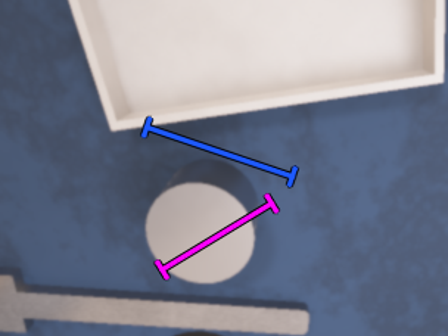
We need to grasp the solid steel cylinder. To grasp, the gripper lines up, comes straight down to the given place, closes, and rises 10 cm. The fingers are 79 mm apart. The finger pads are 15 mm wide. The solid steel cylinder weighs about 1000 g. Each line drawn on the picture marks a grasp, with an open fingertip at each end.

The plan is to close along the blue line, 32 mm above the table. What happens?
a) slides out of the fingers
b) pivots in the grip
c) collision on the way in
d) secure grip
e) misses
e
